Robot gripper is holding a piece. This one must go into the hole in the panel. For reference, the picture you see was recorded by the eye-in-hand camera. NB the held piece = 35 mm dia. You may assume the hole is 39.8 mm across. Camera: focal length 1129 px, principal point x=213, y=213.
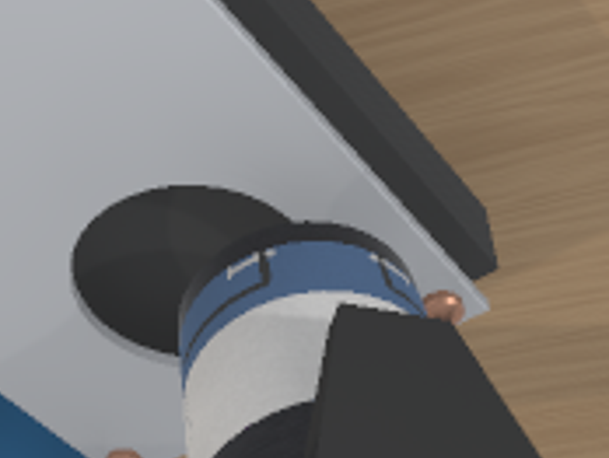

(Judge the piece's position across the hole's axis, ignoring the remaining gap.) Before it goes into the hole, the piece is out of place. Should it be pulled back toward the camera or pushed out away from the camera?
Pushed out
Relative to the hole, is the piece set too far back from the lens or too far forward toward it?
Too far forward toward the lens, 5.6 mm.
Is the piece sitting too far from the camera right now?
No
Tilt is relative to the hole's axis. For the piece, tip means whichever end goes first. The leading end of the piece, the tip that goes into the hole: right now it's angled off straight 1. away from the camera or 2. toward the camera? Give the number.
1
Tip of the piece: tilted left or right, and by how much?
Left by 6.9°
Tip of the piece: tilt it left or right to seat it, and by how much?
Right by 6.9°
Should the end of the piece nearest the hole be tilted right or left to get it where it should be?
right
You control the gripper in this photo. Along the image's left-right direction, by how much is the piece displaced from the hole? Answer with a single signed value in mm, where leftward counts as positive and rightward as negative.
-15.5 mm
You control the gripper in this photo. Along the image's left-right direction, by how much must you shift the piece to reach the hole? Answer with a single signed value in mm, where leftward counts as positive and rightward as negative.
+15.5 mm
